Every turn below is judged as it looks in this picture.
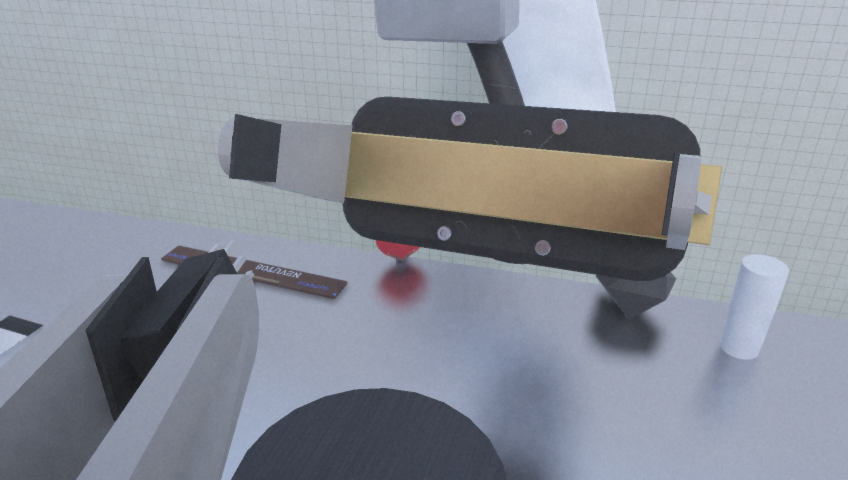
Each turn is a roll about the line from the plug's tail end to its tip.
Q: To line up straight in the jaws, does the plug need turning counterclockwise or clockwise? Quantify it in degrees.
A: 19° clockwise
